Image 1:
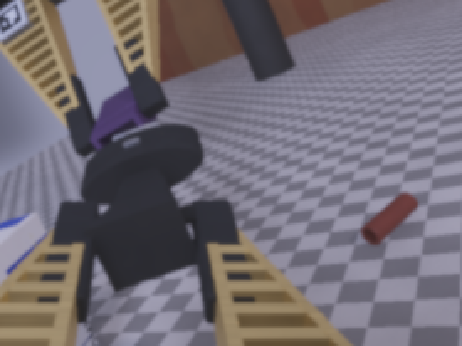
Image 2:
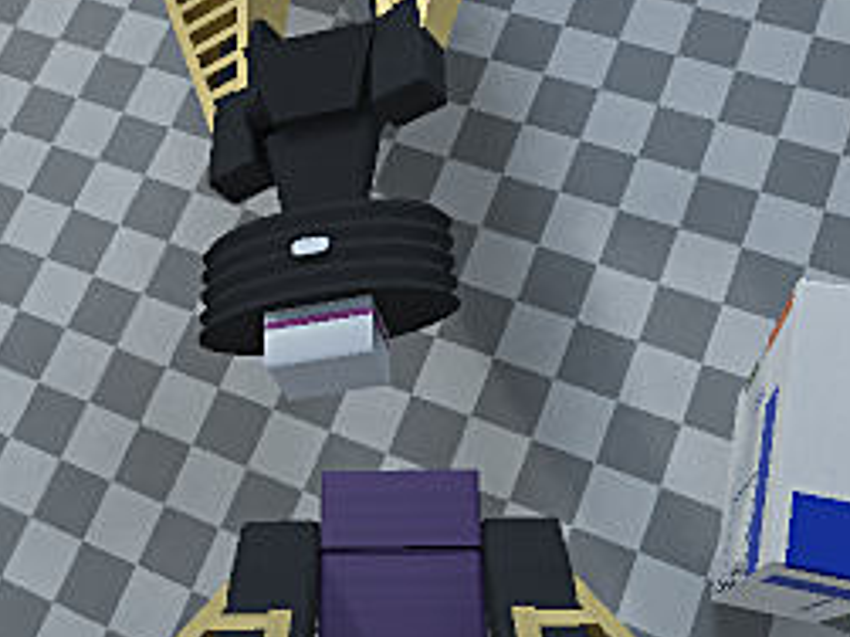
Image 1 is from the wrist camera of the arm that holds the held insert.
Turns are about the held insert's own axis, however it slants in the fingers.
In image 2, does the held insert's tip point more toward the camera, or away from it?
Toward

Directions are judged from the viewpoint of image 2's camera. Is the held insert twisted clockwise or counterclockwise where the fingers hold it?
Clockwise

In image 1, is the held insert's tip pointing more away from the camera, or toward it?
Away
